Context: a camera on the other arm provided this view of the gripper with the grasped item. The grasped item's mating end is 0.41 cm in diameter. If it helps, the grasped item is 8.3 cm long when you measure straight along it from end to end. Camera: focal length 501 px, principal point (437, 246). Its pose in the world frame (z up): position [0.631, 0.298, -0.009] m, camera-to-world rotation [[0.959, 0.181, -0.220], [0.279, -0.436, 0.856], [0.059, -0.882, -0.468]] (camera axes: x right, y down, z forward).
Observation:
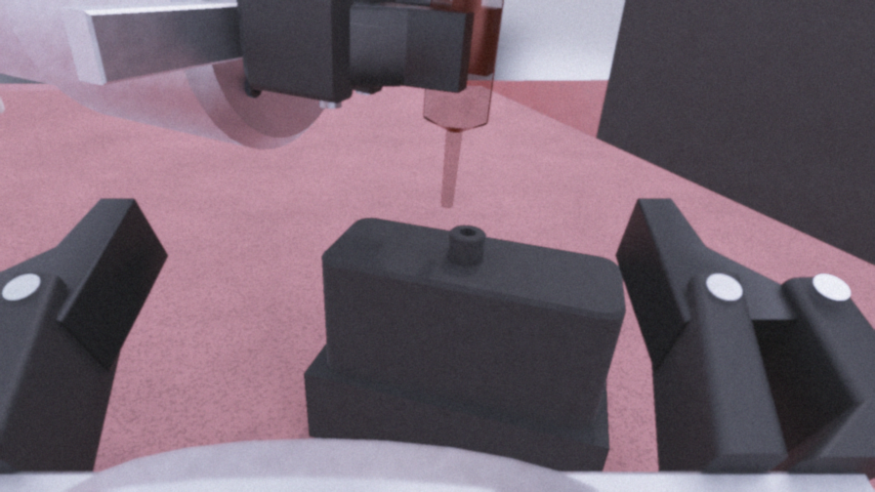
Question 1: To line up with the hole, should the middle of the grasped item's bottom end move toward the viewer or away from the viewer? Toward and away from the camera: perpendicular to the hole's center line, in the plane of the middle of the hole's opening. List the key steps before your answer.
Lower end at (446, 205), hole at (467, 232)
Gap along the axis ≈ 4.9 mm
Pushed straight in, it lands at (445, 222)
Its miss has a component of 8.2 px away from the viewer
Scale that way ≈ 1.6 px/mm
Offset = 8.2 / 1.6 = 5.1 mm
Answer: Toward
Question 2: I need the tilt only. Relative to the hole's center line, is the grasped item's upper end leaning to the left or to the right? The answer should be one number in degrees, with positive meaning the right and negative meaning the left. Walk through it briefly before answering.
Lower end at (446, 205)
30 mm back along its center line: (458, 93)
If it were straight, that would be at (455, 92)
The difference has a component of 3.0 px to the right
At about 4.14 px/mm, that's 3.0 / 4.14 = 0.7 mm
Its upper end leans asin(0.7 / 30) = 1° that way, so its lower end points to the left
Answer: 1
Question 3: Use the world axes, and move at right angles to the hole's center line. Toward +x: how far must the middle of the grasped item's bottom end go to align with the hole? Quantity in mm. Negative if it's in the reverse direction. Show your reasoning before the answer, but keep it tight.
Move to the right ≈ 6.2 mm, along [0.98, 0.21, 0.00]
Move away from the viewer ≈ -5.1 mm, along [-0.21, 0.98, 0.00]
x: 6.2 × 0.98 + -5.1 × -0.21 = 7.1 mm
Answer: 7.1
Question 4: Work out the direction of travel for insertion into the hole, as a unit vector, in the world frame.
[0.00, 0.00, -1.00]
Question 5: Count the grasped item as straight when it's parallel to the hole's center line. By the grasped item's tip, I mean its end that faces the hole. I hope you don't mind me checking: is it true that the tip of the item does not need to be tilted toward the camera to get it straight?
No
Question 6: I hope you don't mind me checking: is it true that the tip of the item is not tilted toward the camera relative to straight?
Yes
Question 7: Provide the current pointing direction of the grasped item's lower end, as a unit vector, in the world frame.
[-0.03, 0.02, -1.00]
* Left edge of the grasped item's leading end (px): (440, 205)
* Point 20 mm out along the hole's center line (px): (475, 159)
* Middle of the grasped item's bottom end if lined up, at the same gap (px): (469, 215)
